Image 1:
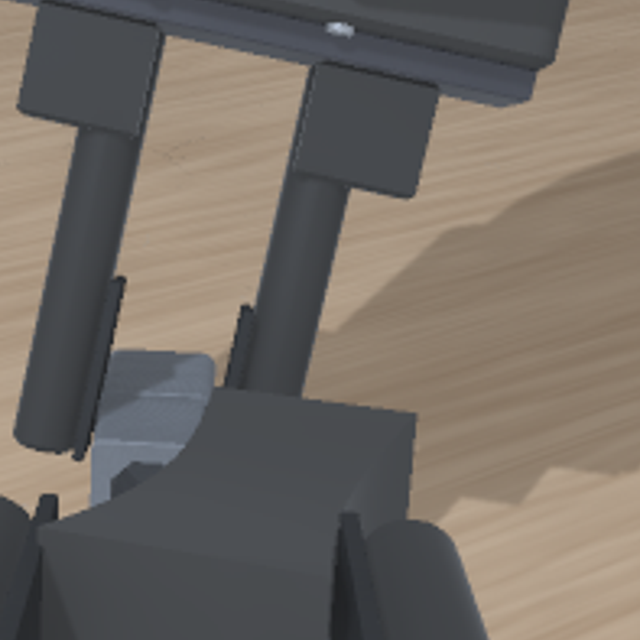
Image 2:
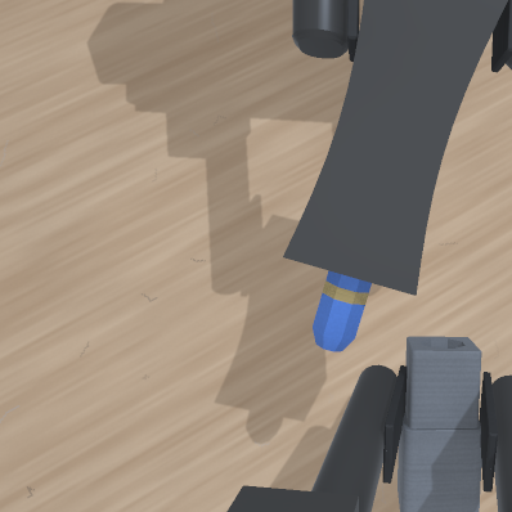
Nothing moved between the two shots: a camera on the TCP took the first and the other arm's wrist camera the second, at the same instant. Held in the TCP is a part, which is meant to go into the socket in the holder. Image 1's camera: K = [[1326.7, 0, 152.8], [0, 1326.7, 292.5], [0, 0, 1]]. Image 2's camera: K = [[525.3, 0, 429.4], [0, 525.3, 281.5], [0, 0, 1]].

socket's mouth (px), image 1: (145, 495)
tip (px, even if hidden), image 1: (332, 430)
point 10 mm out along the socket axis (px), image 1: (142, 519)
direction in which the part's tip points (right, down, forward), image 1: [0.31, -0.15, 0.94]
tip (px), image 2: (329, 346)
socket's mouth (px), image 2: (442, 343)
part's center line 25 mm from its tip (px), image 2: (356, 257)
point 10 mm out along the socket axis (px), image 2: (443, 311)
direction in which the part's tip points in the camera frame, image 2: [-0.30, 0.94, 0.16]
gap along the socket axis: 0.2 cm
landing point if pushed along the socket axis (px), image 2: (329, 355)
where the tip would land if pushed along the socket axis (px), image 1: (331, 425)
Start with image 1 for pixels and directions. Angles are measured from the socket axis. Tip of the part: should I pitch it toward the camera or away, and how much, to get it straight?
Toward, 7°
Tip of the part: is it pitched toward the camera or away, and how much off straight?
Away, 7°
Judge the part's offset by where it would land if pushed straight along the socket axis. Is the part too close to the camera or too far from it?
Too close
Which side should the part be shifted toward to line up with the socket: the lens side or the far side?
the far side
